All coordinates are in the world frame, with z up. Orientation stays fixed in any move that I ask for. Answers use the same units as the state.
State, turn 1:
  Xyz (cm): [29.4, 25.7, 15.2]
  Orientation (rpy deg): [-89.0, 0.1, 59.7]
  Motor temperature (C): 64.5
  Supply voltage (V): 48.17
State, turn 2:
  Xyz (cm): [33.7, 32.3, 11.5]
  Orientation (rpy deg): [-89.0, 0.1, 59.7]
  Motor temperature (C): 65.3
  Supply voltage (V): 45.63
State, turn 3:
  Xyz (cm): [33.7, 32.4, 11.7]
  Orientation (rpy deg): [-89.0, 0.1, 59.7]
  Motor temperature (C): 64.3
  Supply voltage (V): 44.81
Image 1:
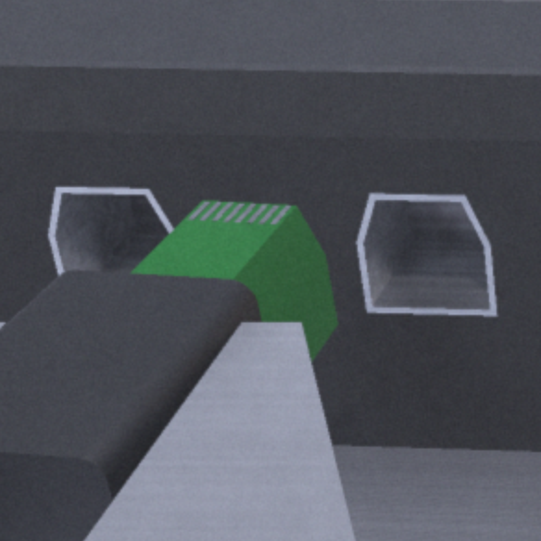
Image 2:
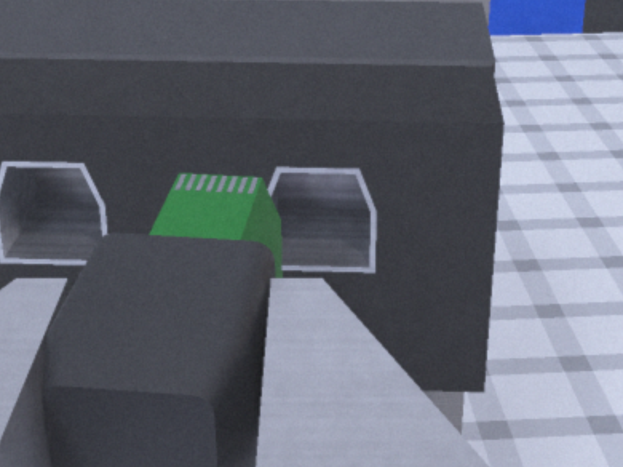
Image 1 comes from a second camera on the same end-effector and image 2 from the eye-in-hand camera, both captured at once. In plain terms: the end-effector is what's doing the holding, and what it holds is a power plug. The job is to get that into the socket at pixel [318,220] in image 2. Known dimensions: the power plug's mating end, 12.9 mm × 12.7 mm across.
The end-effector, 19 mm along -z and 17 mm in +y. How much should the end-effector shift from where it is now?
[0.0, 1.7, -1.9]

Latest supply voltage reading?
44.81 V

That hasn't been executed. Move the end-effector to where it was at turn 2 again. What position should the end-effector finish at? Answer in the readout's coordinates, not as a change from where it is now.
[33.7, 32.3, 11.5]
